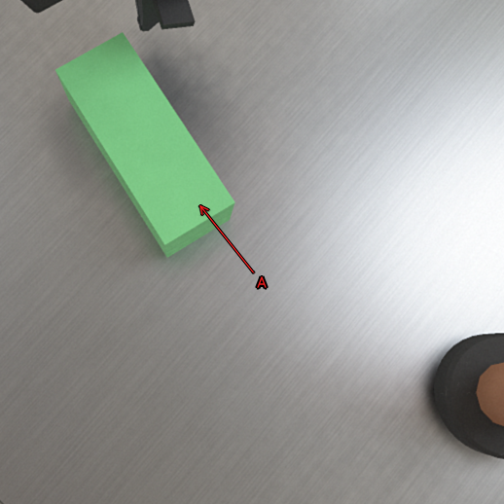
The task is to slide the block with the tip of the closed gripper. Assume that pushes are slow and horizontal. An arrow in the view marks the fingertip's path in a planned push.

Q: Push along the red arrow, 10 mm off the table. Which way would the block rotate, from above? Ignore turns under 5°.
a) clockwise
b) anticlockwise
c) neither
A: c
